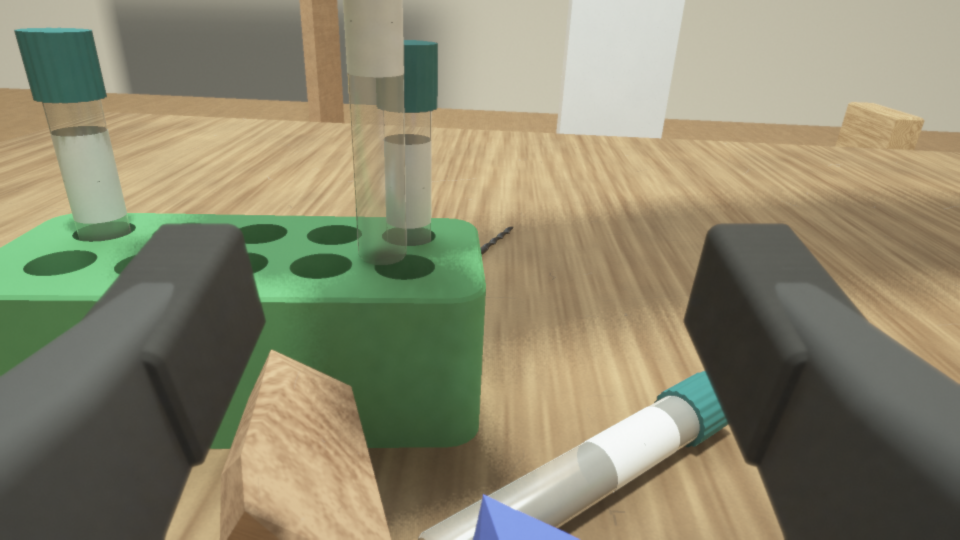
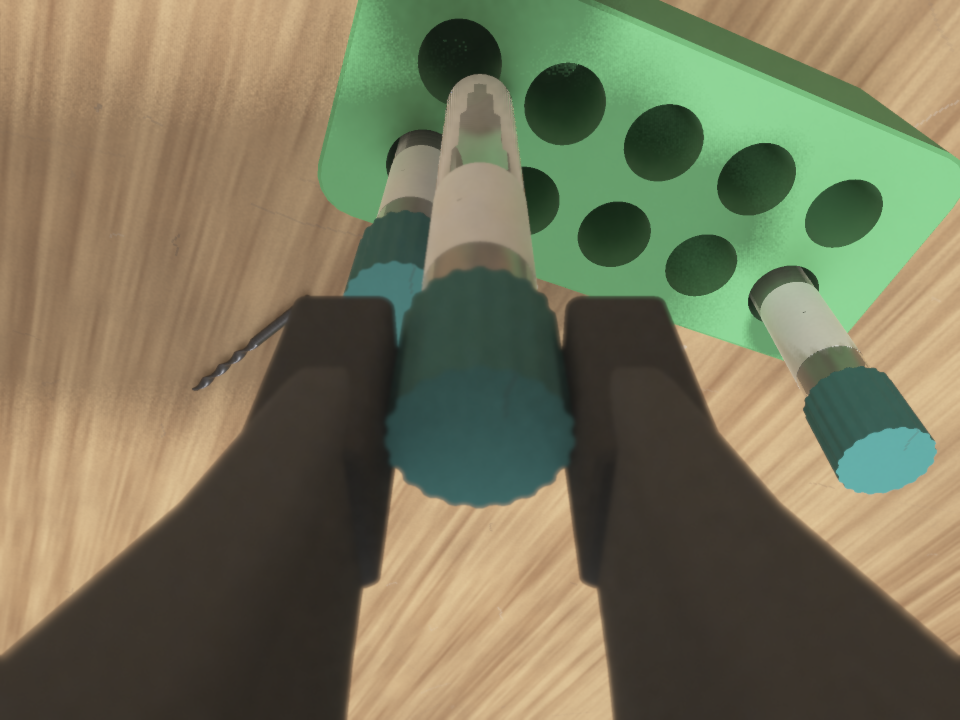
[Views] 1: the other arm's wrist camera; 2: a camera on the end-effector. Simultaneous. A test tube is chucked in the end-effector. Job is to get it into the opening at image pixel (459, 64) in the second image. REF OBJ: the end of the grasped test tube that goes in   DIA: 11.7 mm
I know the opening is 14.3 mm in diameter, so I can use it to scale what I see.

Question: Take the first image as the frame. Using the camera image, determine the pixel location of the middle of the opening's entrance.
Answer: (404, 266)
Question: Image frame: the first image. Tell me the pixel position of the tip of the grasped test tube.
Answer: (382, 255)
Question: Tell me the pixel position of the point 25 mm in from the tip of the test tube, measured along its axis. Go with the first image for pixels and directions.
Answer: (378, 155)
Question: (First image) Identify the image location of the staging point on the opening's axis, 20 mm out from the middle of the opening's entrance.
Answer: (403, 184)
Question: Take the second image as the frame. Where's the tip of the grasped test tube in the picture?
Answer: (479, 107)
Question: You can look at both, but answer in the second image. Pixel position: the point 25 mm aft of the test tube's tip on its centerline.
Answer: (479, 158)
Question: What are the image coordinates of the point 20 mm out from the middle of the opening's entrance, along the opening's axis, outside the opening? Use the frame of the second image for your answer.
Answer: (455, 101)
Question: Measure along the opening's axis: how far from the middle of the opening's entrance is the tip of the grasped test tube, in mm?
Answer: 0.3 mm
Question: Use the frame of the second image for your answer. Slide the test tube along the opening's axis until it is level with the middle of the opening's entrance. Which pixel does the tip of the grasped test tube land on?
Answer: (479, 106)
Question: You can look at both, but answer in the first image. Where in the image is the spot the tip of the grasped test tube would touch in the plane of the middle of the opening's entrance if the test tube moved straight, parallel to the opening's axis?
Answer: (382, 256)
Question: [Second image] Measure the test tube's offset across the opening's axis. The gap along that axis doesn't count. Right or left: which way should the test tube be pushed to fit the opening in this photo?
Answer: It should be pushed to the left.
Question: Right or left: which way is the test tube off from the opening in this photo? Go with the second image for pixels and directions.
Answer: It's off to the right.
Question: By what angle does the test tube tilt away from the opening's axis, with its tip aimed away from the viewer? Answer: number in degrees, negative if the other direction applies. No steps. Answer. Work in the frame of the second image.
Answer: 1
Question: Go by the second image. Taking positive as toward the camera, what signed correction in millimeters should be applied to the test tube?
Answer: +6.8 mm
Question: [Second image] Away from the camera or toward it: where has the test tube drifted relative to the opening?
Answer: Away from it
